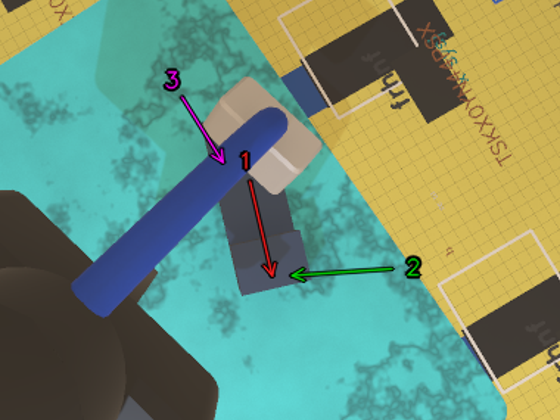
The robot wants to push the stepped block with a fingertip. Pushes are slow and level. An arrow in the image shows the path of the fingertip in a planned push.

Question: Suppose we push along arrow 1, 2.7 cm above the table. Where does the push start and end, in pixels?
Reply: From [250, 181] to [272, 275]

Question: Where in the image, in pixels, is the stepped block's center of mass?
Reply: [257, 218]

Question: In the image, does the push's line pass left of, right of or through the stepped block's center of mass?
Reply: Through it

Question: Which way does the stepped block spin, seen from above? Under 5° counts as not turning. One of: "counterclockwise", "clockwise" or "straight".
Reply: straight
